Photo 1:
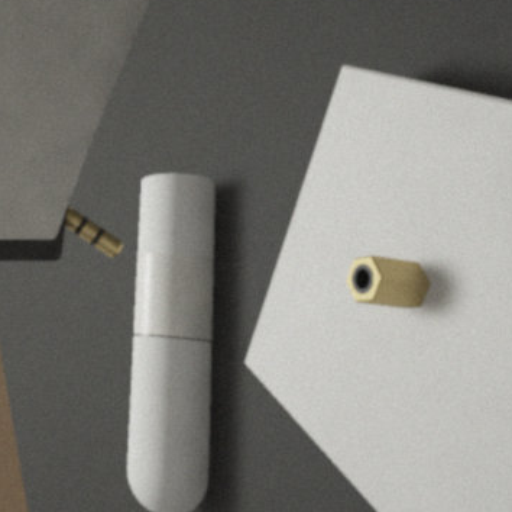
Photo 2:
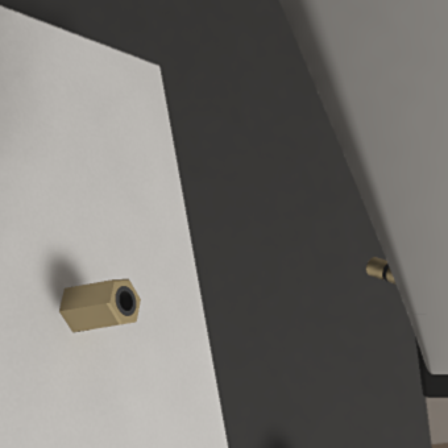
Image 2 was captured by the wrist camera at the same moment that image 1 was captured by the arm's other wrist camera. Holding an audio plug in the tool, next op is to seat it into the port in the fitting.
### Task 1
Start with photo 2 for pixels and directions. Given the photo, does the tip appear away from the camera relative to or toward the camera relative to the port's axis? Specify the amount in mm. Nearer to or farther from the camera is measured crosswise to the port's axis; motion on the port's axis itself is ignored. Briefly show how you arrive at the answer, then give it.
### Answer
Photo 2: tip at [370, 265], port at [125, 301]
Photo 1: tip at [119, 251], port at [362, 278]
Let g be the gap along the axis, d the offset away from photo 2's camera, and s the offset downward in photo 2
s ≈ 1.3 mm
In photo 2 it looks 40.7 mm out along the axis: 0.8 g + 0.6 d = 40.7
In photo 1 it looks 1.1 mm across the axis (down is positive): 0.95 d - 0.3 s = 1.1
Solving: g = 49.7 mm, d = 1.6 mm
Answer: Away, 1.6 mm
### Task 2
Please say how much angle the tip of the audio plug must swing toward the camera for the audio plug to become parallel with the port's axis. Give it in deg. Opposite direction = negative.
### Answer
22
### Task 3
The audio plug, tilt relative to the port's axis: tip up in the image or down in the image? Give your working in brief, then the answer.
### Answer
Tip at [370, 265]
10 mm back along its center line: [414, 279]
If it were straight, that would be at [423, 256]
The difference has a component of 20.8 px down in the image
At about 5.68 px/mm, that's 20.8 / 5.68 = 3.7 mm
Its tail end leans asin(3.7 / 10) = 22° that way, so its tip points up in the image
Answer: Up
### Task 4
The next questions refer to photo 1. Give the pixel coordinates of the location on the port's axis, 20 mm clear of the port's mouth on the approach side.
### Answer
[271, 266]
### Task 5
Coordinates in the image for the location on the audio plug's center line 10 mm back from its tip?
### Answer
[72, 219]
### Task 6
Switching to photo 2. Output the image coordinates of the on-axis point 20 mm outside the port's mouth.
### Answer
[218, 284]
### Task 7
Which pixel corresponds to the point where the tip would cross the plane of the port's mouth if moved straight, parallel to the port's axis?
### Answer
[132, 306]
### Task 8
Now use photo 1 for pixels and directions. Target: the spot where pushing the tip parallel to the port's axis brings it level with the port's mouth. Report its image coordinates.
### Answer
[355, 283]
